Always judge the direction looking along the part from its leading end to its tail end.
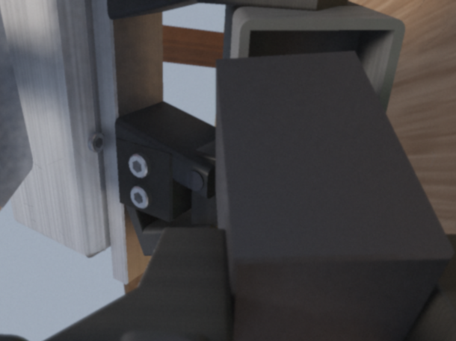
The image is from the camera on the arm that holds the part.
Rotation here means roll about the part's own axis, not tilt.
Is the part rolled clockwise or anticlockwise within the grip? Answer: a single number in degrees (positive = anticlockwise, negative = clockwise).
-3
